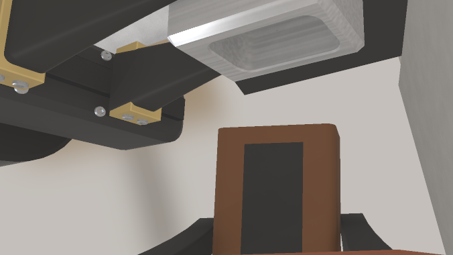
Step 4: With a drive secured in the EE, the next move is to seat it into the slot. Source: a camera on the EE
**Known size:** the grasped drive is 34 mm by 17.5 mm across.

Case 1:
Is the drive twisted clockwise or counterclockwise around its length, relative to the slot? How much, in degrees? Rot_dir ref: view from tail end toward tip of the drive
Clockwise, 18 degrees
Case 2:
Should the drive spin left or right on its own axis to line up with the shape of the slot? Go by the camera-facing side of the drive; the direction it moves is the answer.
Left
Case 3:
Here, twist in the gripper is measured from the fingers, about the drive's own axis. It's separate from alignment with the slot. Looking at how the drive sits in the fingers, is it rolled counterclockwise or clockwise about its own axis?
Counterclockwise
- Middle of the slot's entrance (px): [274, 47]
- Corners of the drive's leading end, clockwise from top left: [215, 127], [335, 123], [340, 139], [236, 143]
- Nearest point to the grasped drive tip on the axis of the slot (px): [274, 134]
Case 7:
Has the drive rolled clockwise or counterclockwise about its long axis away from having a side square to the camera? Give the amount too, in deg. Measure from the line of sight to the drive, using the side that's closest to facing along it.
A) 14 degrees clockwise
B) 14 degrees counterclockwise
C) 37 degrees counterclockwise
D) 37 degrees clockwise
B
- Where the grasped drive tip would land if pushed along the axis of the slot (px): [281, 47]
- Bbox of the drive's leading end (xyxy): [215, 123, 340, 143]
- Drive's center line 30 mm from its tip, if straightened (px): [281, 236]
